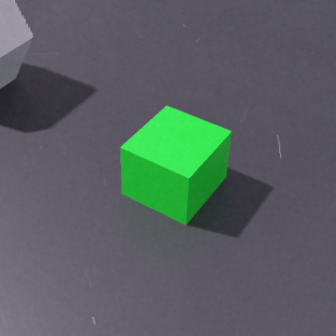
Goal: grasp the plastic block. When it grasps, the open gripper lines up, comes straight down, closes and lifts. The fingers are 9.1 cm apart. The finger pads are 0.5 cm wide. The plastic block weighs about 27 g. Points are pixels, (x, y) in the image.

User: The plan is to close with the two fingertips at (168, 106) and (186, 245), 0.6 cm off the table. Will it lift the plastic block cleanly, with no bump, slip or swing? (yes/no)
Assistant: yes
